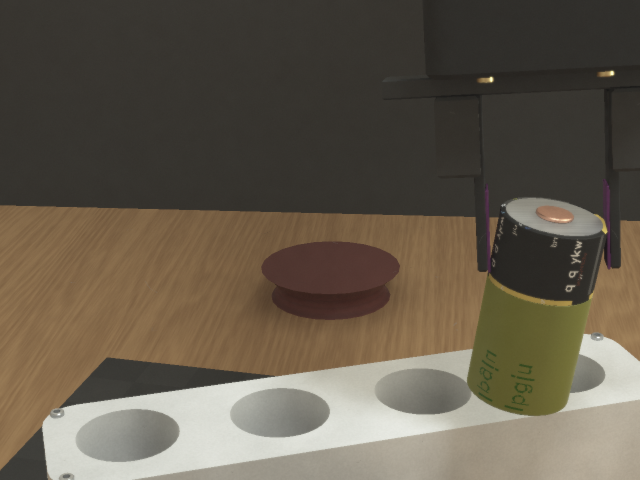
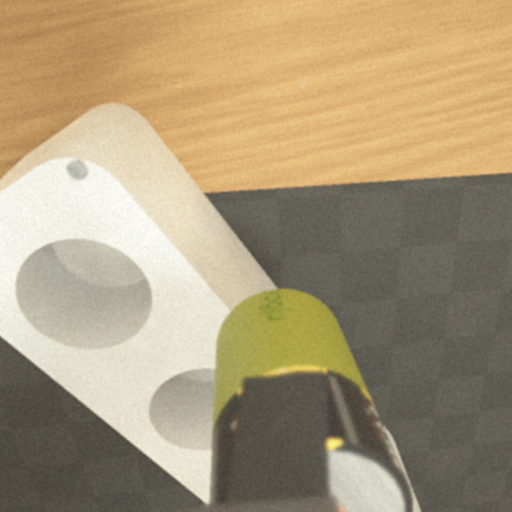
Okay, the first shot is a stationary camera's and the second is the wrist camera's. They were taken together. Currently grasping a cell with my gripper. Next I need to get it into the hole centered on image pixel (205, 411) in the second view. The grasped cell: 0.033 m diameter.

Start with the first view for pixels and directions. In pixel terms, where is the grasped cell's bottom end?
x=516, y=389
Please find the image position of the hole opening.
x=422, y=390
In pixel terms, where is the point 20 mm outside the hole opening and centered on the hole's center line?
x=423, y=339
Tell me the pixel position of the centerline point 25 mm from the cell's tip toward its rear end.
x=531, y=321
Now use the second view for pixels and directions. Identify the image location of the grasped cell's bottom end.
x=279, y=346
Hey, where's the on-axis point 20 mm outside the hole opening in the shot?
x=203, y=459
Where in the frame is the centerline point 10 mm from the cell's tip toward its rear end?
x=283, y=365
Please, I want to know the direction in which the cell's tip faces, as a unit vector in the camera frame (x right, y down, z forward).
[-0.15, -0.38, 0.91]
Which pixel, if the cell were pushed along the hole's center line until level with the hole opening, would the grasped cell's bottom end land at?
x=273, y=312
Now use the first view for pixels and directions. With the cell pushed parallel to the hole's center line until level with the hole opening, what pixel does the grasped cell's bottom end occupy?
x=514, y=435
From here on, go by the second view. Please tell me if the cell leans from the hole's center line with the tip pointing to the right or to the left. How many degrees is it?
0°
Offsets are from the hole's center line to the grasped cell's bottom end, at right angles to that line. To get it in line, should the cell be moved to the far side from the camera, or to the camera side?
To the far side from the camera, 35.8 mm.
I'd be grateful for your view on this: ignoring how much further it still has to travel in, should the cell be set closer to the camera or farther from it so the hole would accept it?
farther
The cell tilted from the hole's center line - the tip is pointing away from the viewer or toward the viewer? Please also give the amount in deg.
8° away
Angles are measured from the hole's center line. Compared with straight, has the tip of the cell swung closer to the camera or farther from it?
farther
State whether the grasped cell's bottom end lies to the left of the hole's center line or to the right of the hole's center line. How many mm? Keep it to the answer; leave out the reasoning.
22.0 mm right
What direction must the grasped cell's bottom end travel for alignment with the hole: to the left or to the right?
Left
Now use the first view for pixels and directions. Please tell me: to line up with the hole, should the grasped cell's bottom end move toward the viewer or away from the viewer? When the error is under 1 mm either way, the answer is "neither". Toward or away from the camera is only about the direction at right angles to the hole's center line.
Away
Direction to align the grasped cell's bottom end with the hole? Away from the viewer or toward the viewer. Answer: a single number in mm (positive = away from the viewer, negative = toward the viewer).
27.7
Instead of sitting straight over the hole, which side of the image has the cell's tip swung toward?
Left
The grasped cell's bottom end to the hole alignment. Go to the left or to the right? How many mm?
31.6 mm left
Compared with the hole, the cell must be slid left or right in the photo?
Left
